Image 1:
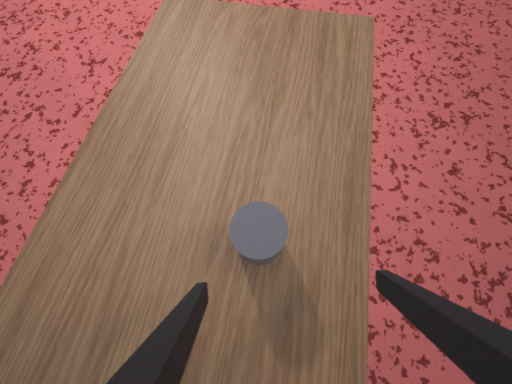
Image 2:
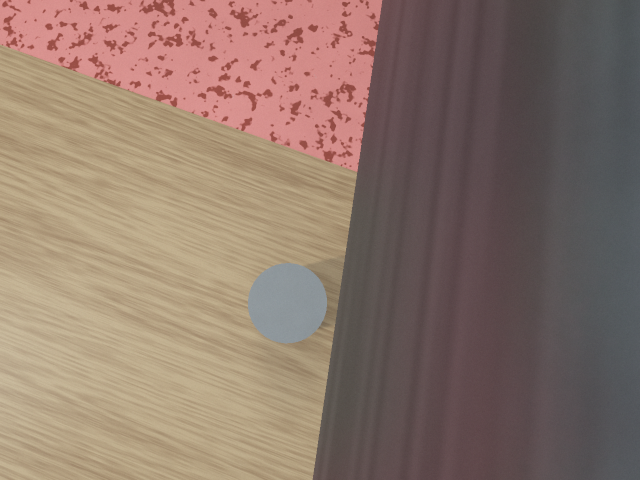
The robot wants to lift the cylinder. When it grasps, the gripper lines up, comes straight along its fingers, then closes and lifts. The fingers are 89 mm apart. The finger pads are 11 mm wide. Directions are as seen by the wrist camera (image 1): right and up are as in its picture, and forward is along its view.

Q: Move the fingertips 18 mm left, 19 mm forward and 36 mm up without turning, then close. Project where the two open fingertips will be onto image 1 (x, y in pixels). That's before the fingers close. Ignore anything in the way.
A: (185, 218) and (331, 209)

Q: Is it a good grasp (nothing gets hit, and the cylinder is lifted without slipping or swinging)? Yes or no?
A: Yes
